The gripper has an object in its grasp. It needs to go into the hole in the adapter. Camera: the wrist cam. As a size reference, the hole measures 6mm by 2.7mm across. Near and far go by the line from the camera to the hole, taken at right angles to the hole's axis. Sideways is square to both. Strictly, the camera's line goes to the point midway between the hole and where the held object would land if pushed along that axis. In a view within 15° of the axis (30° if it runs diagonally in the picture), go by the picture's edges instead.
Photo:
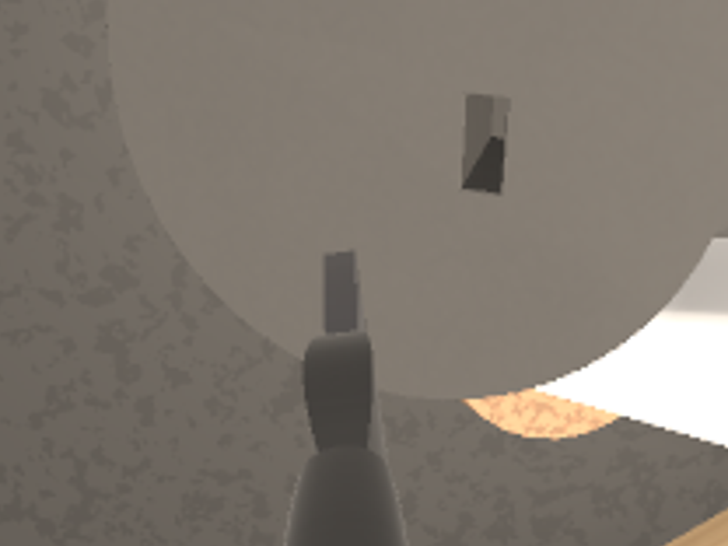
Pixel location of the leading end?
[345, 289]
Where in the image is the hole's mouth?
[483, 144]
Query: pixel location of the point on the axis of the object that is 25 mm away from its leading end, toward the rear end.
[350, 507]
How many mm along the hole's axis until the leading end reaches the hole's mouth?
9 mm
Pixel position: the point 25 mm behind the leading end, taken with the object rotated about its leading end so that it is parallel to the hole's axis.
[218, 489]
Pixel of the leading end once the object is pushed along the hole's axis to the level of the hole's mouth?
[382, 232]
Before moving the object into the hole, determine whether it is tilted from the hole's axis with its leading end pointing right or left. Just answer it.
left
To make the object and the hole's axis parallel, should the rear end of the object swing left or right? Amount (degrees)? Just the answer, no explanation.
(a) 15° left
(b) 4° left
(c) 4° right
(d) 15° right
a
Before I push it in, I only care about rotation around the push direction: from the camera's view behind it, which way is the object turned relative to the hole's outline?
Counterclockwise
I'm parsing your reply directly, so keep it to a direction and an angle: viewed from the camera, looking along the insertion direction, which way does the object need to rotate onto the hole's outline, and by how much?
clockwise 9°
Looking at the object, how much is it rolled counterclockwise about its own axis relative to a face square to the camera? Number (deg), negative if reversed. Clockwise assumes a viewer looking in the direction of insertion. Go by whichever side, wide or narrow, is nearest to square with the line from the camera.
7
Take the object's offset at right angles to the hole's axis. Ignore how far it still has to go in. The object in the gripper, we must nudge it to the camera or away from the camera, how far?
To the camera, 9 mm.
